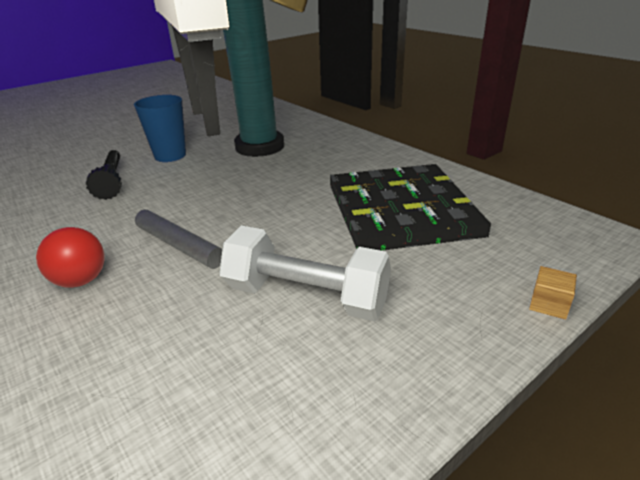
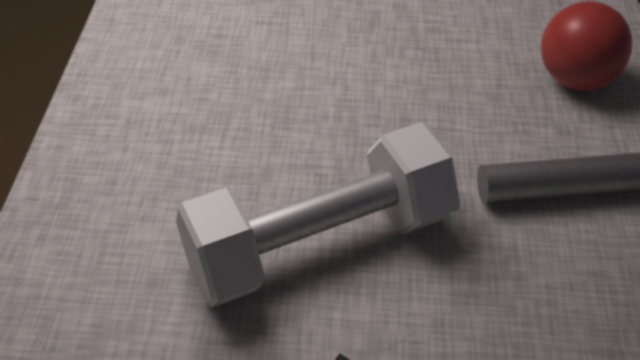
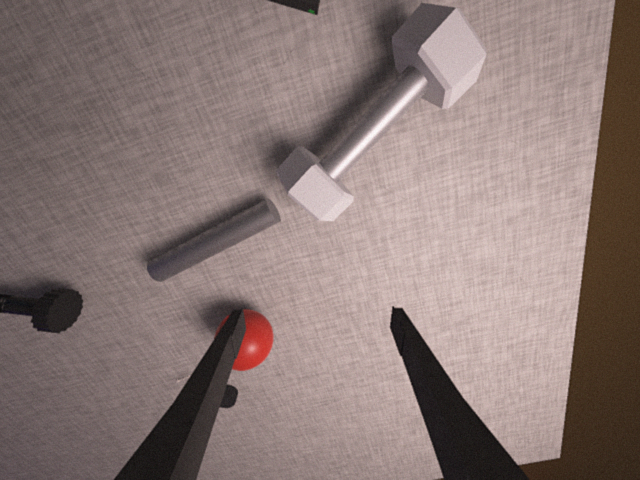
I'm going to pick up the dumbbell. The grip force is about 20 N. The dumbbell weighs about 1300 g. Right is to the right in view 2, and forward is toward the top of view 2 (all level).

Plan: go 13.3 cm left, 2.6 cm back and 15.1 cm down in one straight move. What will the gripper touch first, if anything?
Nothing
